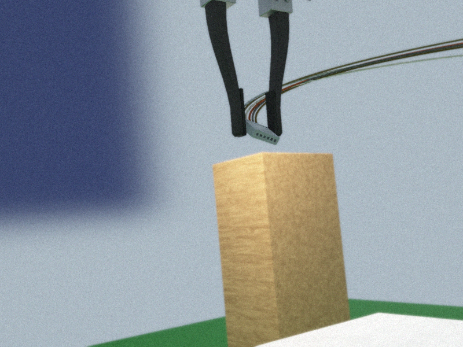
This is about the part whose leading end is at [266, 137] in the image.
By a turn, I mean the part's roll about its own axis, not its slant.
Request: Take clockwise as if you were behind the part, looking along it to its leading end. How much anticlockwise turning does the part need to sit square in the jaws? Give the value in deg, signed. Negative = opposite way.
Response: -15
